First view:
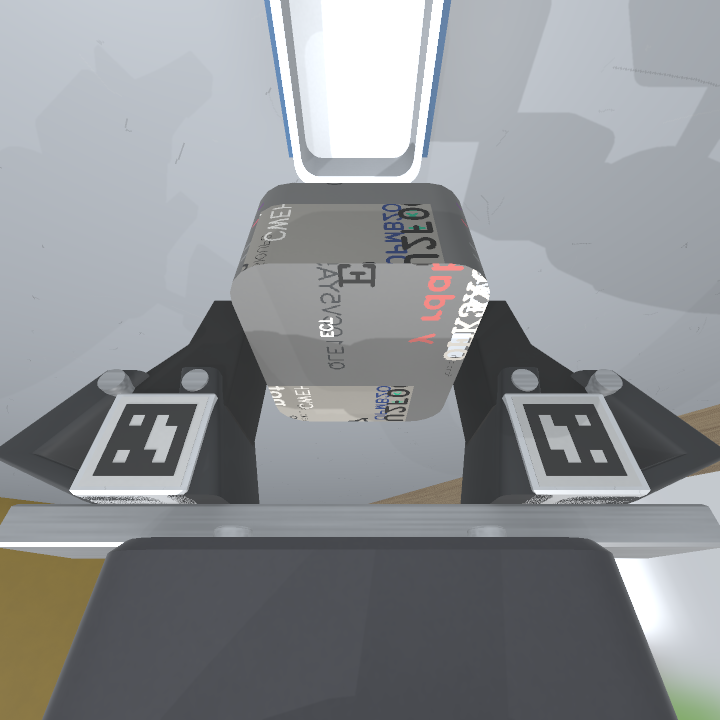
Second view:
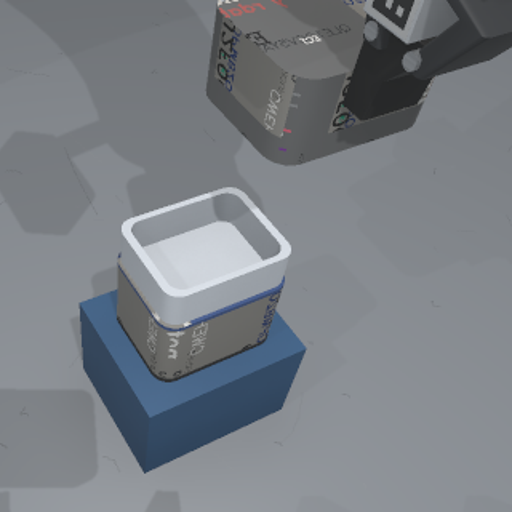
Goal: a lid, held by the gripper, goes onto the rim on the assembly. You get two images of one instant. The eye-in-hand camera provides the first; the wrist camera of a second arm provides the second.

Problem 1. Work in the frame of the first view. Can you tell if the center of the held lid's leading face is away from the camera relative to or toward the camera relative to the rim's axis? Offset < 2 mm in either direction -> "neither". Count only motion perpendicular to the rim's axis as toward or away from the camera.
away

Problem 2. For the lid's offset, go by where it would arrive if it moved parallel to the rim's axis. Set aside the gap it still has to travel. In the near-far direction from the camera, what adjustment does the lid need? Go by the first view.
Move it nearer the camera.
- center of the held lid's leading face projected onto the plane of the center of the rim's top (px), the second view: [280, 210]
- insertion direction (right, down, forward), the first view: [0.00, -0.81, 0.59]
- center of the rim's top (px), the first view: [357, 90]
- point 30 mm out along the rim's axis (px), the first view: [356, 130]
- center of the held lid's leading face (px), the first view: [359, 288]
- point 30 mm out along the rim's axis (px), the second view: [216, 172]

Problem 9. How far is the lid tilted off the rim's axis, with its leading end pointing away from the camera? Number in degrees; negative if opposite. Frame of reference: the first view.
0
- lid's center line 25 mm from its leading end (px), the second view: [331, 29]
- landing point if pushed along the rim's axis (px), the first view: [359, 206]
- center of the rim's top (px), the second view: [206, 238]
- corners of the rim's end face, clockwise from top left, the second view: [115, 223], [236, 183], [298, 253], [170, 301]

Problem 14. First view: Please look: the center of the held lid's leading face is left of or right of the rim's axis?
right

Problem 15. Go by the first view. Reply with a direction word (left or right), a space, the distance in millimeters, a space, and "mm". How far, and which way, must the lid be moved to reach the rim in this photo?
left 1.1 mm
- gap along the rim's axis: 45.8 mm
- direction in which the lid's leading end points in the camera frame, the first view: [0.00, -0.81, 0.59]
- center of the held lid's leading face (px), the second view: [310, 104]
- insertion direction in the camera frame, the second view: [-0.07, 0.55, 0.83]

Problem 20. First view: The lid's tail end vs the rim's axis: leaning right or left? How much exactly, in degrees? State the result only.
0°
